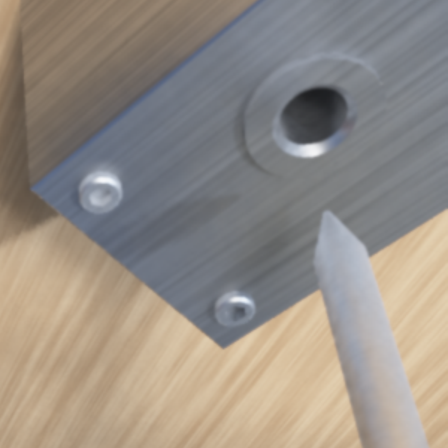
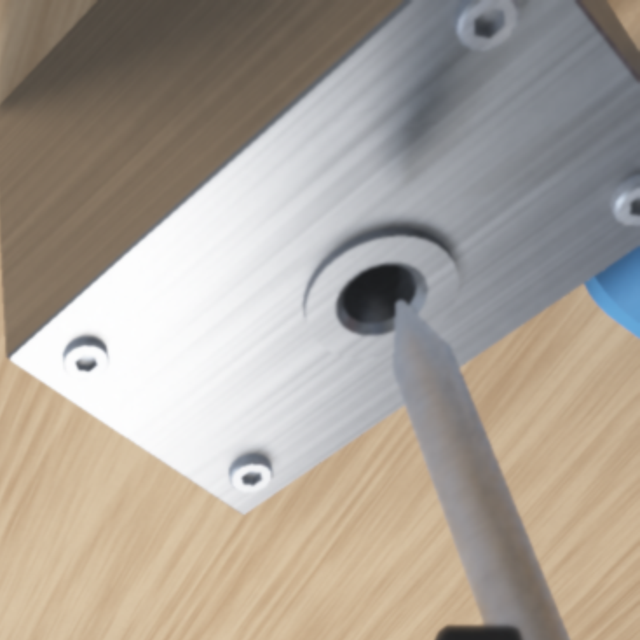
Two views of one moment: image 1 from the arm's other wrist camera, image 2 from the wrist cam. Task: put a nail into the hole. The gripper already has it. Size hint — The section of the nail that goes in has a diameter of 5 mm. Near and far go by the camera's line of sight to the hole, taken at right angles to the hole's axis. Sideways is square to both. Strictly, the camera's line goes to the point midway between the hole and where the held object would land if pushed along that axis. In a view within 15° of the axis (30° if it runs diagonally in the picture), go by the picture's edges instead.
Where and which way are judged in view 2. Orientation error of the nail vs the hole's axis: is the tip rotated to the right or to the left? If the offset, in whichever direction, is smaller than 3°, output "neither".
neither

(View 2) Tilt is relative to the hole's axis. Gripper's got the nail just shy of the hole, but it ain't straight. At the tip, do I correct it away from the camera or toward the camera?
Away

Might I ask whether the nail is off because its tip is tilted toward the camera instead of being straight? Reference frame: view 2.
Yes

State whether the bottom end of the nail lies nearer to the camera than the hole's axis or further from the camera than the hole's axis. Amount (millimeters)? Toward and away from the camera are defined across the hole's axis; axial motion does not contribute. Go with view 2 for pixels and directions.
nearer, 6 mm

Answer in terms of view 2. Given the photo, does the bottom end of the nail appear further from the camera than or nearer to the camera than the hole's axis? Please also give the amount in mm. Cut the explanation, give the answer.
nearer, 6 mm

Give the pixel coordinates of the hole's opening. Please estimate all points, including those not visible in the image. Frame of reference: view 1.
[314, 121]

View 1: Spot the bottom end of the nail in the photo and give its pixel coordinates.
[327, 213]

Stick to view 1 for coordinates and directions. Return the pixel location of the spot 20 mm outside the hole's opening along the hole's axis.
[357, 243]

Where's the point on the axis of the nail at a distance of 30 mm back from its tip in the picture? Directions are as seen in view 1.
[387, 422]

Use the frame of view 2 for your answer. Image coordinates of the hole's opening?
[381, 300]

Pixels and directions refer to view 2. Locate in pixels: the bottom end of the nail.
[400, 303]

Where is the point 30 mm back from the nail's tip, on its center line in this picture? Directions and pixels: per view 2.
[504, 575]

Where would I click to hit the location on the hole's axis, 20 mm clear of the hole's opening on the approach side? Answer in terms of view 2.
[431, 451]

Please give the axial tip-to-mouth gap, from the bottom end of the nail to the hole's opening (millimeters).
8 mm

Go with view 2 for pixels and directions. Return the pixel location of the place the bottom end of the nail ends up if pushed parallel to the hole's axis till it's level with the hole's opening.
[381, 248]

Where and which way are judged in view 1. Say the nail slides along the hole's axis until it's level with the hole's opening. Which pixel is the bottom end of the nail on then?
[312, 169]

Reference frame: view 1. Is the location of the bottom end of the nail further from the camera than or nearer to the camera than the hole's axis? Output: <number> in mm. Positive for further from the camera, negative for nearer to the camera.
6

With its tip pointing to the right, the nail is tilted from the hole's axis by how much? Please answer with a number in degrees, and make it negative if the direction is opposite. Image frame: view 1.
1
